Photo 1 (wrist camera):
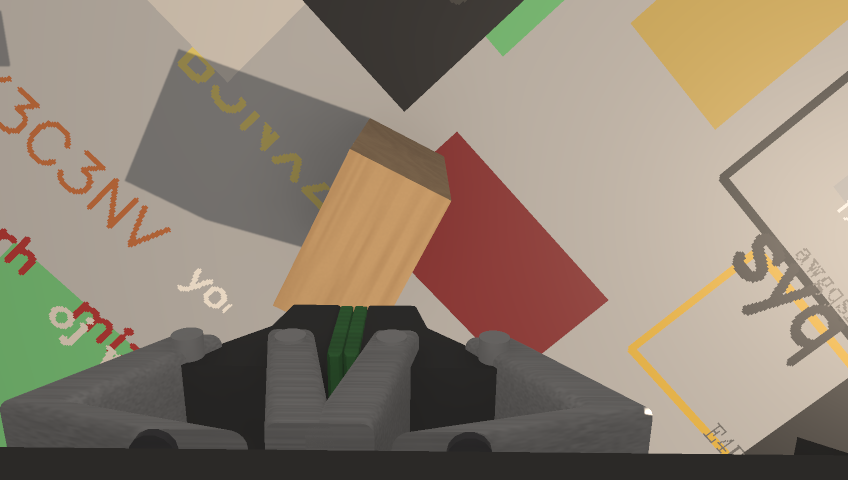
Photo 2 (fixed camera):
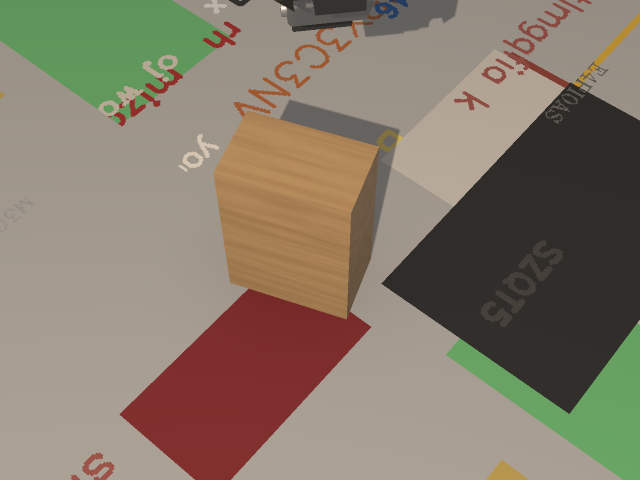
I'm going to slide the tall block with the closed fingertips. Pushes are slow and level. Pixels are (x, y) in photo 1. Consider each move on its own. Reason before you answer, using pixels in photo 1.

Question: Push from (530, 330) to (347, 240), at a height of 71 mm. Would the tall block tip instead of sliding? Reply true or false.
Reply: Center of mass: (369, 221)
The push is 71 mm up, and the edge of the base is 16 mm past the center of mass.
Tipping takes table friction over about 0.2, and most tables have more.
Answer: true

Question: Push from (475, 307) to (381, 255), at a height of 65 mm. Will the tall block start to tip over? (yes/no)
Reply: Center of mass: (369, 221)
The push is 65 mm up, and the edge of the base is 16 mm past the center of mass.
Tipping takes table friction over about 0.2, and most tables have more.
Answer: yes
